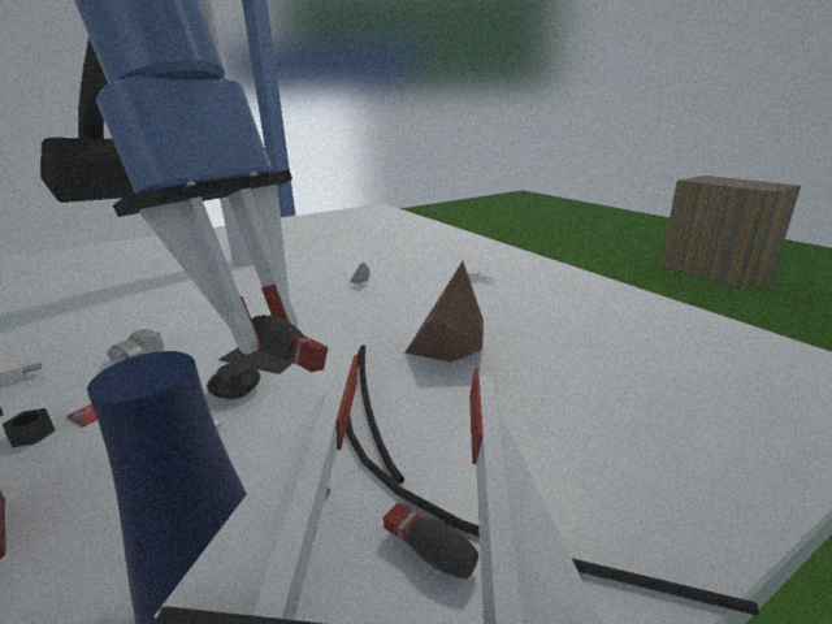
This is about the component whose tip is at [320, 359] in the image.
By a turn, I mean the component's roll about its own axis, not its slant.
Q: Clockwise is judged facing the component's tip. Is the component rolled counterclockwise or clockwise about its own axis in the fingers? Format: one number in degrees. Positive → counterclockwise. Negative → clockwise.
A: -19
